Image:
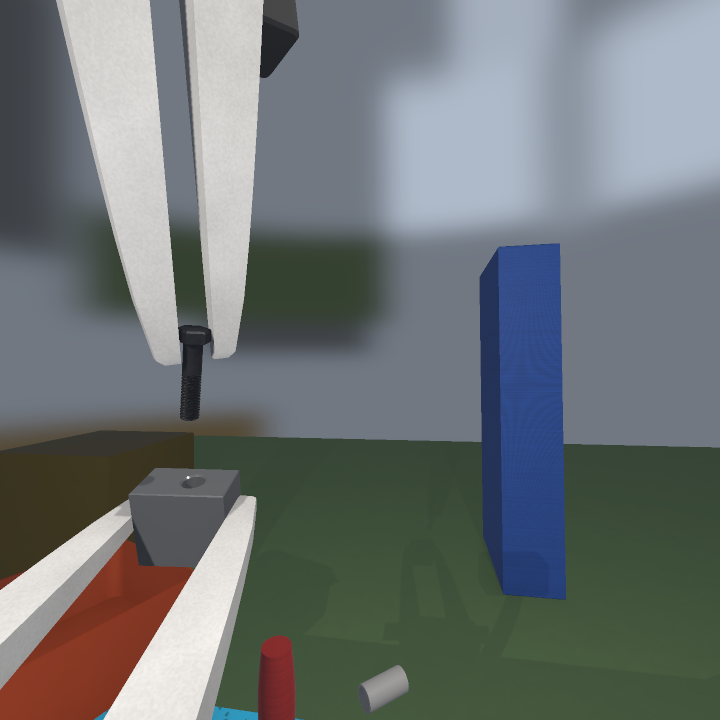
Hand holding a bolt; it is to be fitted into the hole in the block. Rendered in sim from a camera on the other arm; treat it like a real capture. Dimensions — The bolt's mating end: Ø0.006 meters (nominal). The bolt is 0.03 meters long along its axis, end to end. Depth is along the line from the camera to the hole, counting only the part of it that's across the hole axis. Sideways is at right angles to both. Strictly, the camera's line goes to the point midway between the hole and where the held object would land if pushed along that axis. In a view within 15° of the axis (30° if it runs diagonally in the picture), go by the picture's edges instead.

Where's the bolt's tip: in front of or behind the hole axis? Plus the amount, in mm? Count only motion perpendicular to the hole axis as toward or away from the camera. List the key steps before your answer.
Tip at (189, 417), hole at (193, 481)
Gap along the axis ≈ 24.9 mm
Pushed straight in, it lands at (196, 484)
Its miss has a component of 3.4 px toward the viewer
Scale that way ≈ 1.5 px/mm
Offset = 3.4 / 1.5 = 2.3 mm
=> 2.3 mm in front

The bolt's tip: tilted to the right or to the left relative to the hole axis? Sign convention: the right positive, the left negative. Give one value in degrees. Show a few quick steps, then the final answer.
Tip at (189, 417)
30 mm back along its center line: (194, 328)
If it were straight, that would be at (181, 327)
The difference has a component of 12.6 px to the right
At about 3.54 px/mm, that's 12.6 / 3.54 = 3.6 mm
Its back end leans asin(3.6 / 30) = 7° that way, so its tip points to the left
=> -7

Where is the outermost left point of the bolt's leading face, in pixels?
(179, 417)

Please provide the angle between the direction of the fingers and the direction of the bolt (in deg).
8
